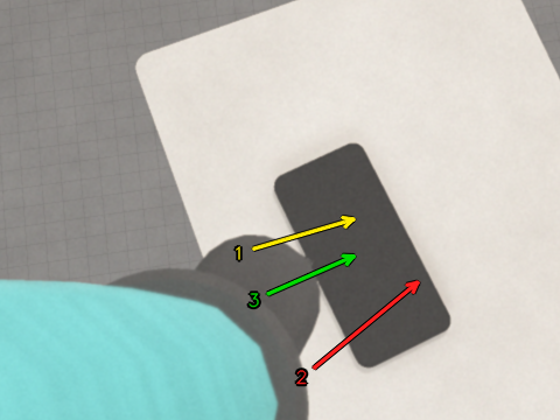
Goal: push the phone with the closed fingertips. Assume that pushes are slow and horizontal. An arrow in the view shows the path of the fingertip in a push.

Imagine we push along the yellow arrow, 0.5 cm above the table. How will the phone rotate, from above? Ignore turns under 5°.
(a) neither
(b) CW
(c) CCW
b
